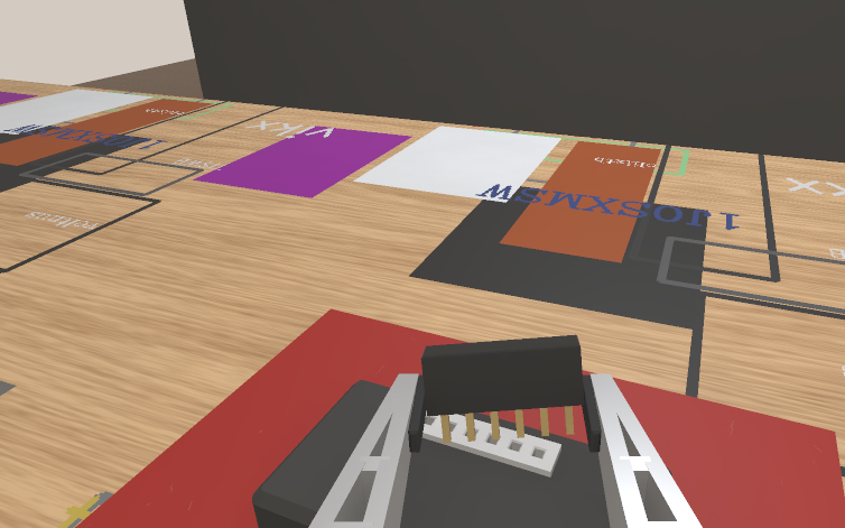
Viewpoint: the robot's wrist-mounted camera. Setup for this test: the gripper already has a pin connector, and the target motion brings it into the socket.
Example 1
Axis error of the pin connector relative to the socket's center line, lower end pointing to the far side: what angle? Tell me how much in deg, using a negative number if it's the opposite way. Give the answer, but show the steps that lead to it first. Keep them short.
Lower end at (508, 436)
10 mm back along its center line: (504, 391)
If it were straight, that would be at (508, 398)
The difference has a component of 8.8 px to the far side
At about 3.4 px/mm, that's 8.8 / 3.4 = 2.6 mm
Its tail end leans asin(2.6 / 10) = 15° that way, so its lower end points to the near side
Answer: -15
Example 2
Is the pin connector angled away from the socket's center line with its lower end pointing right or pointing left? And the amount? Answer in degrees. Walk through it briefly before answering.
Lower end at (508, 436)
10 mm back along its center line: (504, 391)
If it were straight, that would be at (508, 398)
The difference has a component of 3.8 px left
At about 4.95 px/mm, that's 3.8 / 4.95 = 0.8 mm
Its tail end leans asin(0.8 / 10) = 5° that way, so its lower end points right
Answer: Right, 5°
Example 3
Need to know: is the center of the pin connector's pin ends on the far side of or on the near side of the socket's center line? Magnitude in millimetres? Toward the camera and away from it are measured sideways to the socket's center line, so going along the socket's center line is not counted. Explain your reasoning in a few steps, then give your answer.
Lower end at (508, 436), socket at (481, 435)
Gap along the axis ≈ 2.7 mm
Pushed straight in, it lands at (508, 446)
Its miss has a component of 11.2 px to the near side
Scale that way ≈ 3.59 px/mm
Offset = 11.2 / 3.59 = 3.1 mm
Answer: Near side, 3.1 mm
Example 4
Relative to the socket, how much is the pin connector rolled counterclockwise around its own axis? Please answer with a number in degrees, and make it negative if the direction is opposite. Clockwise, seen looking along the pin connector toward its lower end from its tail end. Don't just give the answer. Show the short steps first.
Across its lower end, its midline runs from (443, 441) to (573, 432)
Matched to the socket, that would run from (450, 428) to (571, 445)
So it's rolled about 21° counterclockwise
Answer: 21
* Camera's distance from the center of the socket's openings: 13.7 cm
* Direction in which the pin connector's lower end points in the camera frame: [0.08, 0.98, 0.16]
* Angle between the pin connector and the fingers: 105°
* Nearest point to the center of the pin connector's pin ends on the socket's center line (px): (481, 426)
